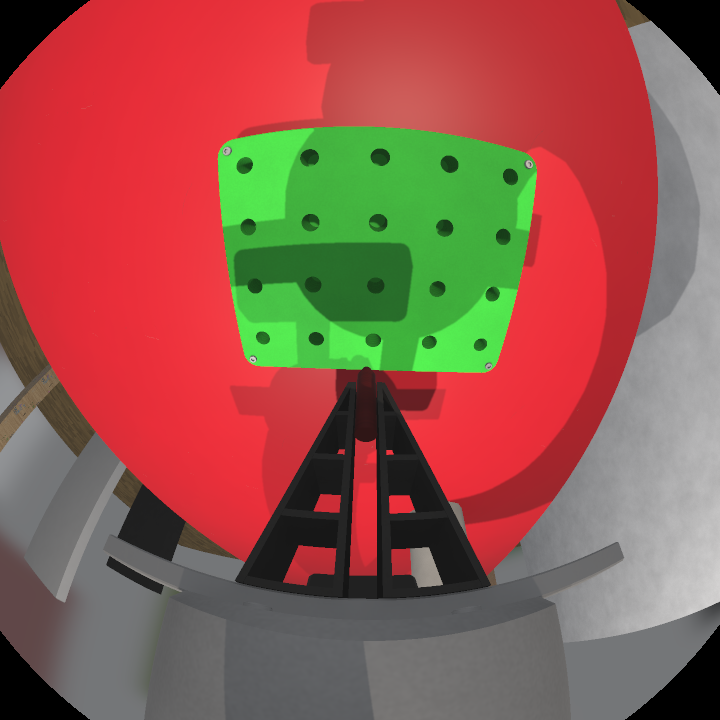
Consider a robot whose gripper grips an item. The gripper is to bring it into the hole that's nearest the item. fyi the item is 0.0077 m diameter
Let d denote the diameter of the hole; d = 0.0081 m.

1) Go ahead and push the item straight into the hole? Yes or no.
No. Move the item 3.3 mm right and 0.9 mm to the near side. Then guide it straight in.
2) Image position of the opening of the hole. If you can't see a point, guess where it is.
(373, 340)
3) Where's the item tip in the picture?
(366, 370)
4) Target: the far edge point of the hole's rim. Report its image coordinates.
(373, 347)
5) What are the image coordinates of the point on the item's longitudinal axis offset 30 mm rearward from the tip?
(366, 419)
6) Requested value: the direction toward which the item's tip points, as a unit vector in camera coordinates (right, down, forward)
[0.03, -0.56, 0.83]
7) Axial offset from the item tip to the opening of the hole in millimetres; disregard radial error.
24.7 mm
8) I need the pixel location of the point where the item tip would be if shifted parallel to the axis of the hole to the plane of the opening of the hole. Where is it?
(366, 341)
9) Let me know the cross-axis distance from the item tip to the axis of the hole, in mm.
3.4 mm
